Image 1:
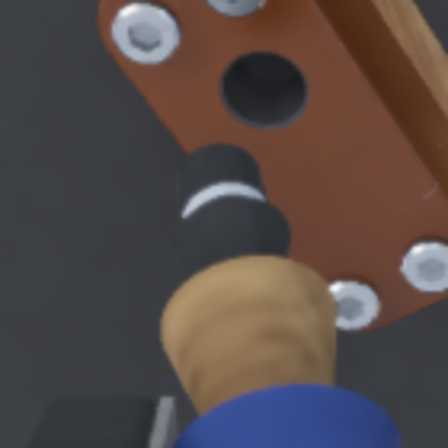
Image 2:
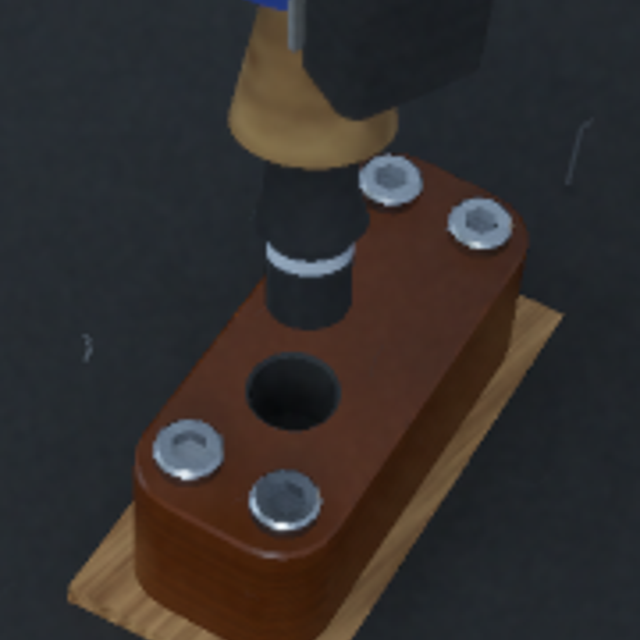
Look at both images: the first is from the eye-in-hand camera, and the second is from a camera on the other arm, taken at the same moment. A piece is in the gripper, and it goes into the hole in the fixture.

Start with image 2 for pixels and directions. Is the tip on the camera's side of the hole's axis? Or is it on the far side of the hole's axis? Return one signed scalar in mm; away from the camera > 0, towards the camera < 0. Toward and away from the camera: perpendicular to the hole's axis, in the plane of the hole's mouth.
-2.7

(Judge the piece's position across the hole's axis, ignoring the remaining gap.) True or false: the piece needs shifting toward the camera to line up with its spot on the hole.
False

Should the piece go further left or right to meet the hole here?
left

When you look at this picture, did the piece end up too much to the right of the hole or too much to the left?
right

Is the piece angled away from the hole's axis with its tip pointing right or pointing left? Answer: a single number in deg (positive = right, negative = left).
2.8

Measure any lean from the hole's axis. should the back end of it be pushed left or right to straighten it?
right

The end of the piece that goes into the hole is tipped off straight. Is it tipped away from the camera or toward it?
toward

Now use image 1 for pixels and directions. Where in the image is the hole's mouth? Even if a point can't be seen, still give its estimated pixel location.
[264, 90]

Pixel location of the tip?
[217, 175]

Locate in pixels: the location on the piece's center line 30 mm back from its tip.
[268, 408]

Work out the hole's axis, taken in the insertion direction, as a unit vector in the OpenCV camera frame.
[0.00, -0.60, 0.80]

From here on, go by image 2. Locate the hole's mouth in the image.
[293, 391]

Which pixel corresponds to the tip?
[308, 304]

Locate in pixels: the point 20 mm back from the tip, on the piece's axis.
[313, 120]

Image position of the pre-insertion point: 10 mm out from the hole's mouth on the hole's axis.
[298, 328]

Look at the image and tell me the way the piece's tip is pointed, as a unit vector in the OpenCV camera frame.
[-0.05, 0.86, 0.51]

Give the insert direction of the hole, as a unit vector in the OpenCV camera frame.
[-0.10, 0.70, 0.71]

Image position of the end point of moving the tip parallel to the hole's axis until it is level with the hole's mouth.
[298, 415]

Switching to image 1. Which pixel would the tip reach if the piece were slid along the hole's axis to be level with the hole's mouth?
[237, 82]
